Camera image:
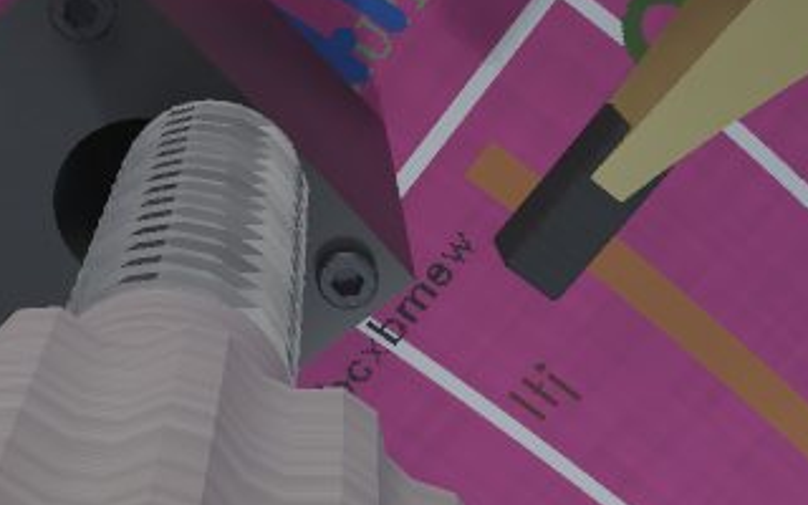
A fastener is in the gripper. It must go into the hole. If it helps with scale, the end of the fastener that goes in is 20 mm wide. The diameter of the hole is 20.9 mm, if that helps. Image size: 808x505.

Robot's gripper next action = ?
Move the fastener 6.6 mm left and 5.4 mm away from the camera. Then guide it straight in.
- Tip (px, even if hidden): [215, 183]
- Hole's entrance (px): [147, 207]
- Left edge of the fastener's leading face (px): [132, 164]
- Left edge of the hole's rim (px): [54, 188]
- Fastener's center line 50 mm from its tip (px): [163, 420]
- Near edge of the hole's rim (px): [164, 120]
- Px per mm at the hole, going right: 9.2
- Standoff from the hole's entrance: 2.4 mm
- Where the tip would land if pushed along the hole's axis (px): [216, 176]
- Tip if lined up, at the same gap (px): [145, 215]
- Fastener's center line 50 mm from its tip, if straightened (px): [180, 408]
